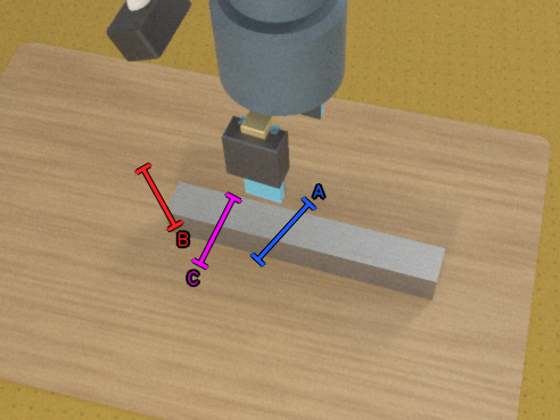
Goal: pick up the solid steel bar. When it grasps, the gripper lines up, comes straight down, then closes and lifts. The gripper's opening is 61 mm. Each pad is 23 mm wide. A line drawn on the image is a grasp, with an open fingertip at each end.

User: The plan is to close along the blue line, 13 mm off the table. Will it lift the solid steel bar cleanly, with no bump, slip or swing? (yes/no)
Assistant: no
